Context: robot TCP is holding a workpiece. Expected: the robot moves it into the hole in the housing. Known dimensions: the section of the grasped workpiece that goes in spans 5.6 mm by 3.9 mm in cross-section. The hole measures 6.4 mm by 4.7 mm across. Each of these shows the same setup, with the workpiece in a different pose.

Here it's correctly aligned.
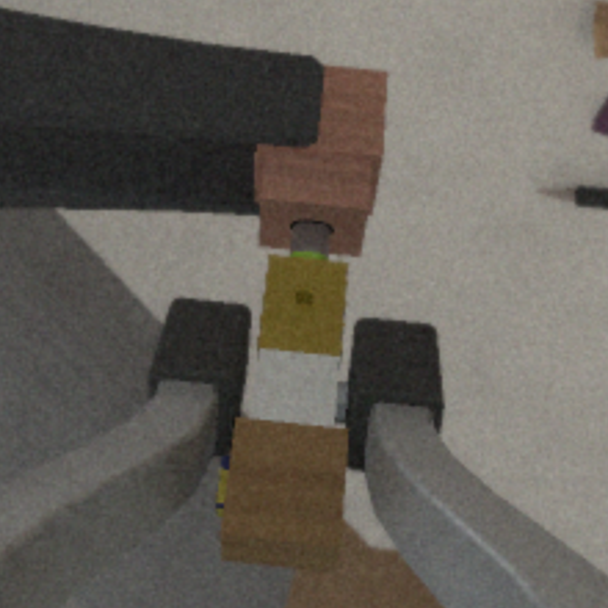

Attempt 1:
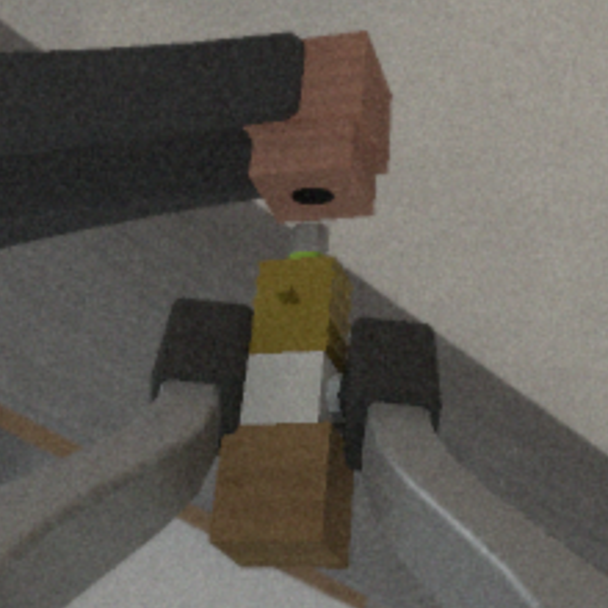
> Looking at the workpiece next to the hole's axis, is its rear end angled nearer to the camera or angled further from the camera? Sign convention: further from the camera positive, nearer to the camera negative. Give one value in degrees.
0.0
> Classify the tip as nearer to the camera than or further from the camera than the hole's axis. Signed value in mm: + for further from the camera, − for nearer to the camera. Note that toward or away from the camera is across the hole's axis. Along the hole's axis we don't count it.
-0.1

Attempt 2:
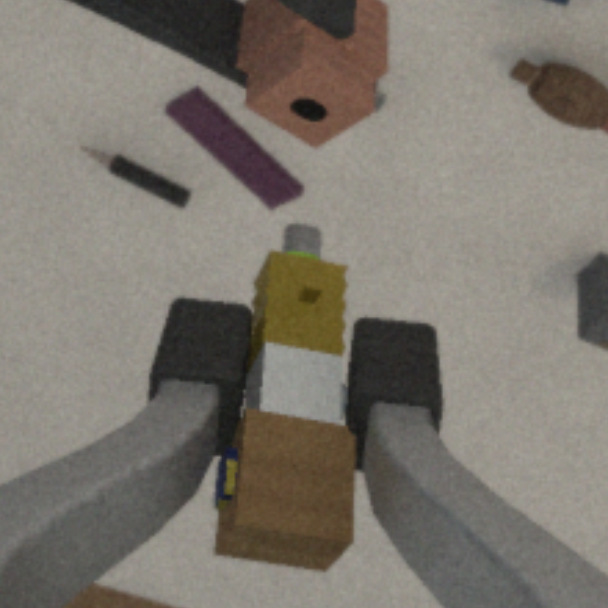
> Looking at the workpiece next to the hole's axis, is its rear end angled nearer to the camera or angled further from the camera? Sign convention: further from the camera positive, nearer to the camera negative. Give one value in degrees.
-0.9
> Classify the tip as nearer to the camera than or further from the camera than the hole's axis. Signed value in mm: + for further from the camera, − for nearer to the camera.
1.3

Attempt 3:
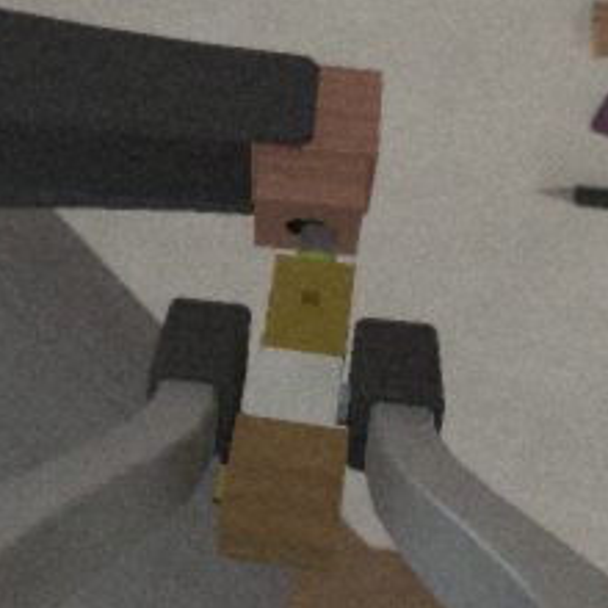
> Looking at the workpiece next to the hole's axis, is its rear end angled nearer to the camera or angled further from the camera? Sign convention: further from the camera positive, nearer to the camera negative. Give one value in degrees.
-0.8
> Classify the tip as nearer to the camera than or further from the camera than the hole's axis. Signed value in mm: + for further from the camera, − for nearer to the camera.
0.1

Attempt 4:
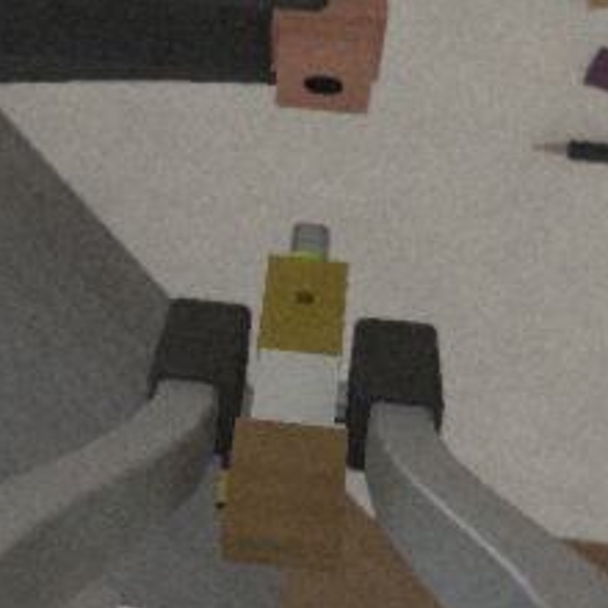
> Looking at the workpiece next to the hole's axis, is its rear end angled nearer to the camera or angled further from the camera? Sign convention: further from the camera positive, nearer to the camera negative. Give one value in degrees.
-0.1
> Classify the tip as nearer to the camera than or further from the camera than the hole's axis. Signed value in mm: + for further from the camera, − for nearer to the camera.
0.0

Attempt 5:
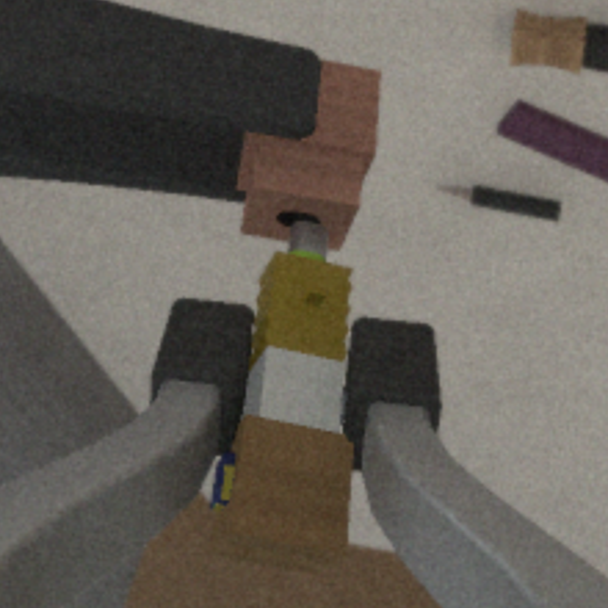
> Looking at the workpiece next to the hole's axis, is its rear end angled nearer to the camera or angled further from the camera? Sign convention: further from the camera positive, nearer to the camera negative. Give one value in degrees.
0.0
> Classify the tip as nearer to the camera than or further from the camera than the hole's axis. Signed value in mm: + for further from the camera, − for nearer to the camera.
-0.6

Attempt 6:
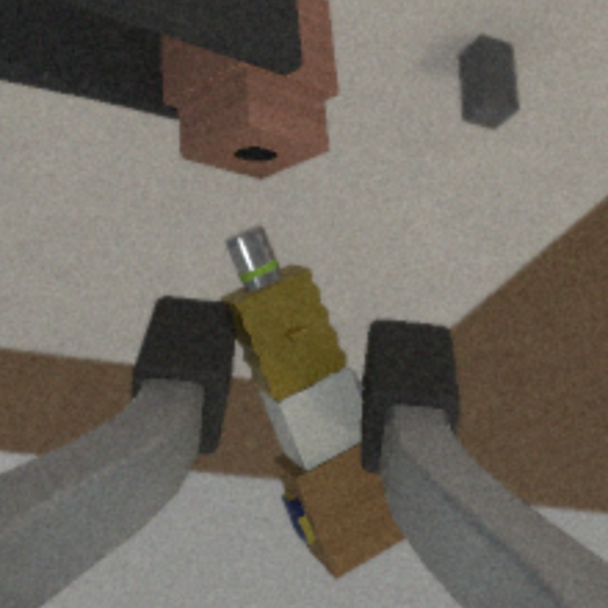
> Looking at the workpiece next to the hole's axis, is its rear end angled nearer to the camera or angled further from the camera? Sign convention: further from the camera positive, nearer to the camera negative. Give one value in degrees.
24.8
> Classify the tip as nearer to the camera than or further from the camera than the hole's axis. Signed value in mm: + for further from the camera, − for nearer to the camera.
1.6

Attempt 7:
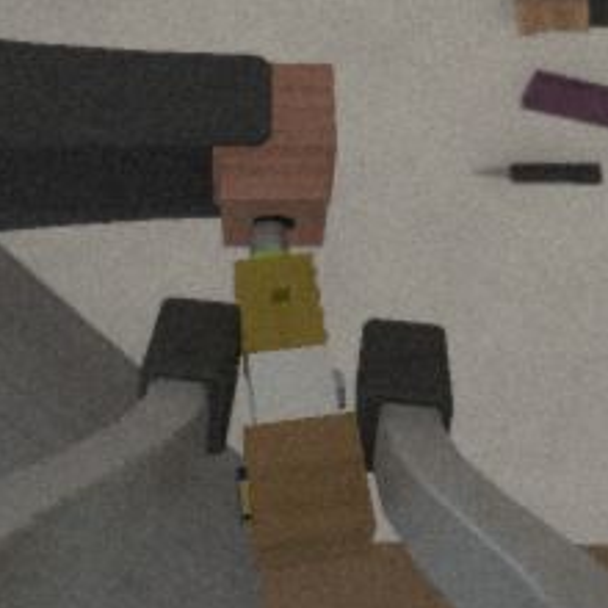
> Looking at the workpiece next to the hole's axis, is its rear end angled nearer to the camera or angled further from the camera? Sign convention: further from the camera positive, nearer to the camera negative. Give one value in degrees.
-0.3
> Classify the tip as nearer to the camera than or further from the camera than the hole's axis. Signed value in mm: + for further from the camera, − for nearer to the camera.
-1.7
